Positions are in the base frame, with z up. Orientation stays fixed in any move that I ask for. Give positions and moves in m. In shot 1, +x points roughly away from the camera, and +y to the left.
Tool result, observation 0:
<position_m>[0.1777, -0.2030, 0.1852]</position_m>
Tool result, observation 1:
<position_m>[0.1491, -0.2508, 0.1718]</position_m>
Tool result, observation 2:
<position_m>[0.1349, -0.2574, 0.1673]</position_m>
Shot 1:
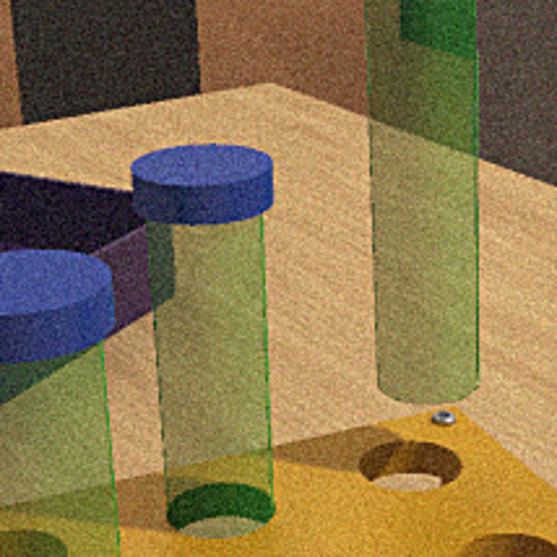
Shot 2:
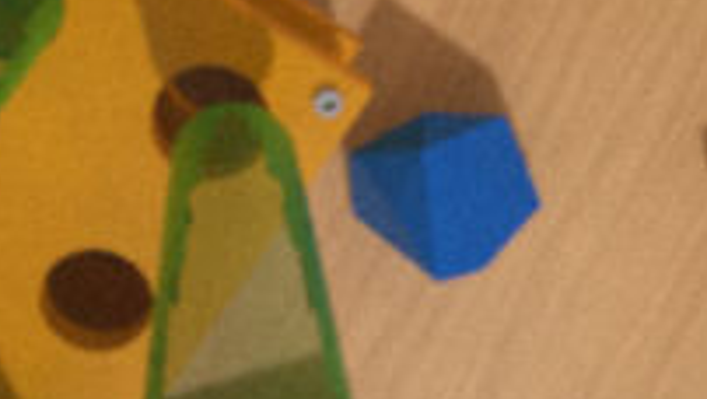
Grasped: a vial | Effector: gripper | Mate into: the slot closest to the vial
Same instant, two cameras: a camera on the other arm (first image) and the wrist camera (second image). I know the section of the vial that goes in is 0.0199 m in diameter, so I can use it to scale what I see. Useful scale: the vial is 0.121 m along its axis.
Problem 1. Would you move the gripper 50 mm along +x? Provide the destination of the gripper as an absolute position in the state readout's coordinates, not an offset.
[0.1849, -0.2574, 0.1673]
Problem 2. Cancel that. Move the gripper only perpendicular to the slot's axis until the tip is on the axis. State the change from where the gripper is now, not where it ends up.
[-0.0032, 0.0033, 0.0000]
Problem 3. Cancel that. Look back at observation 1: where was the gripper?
[0.1491, -0.2508, 0.1718]
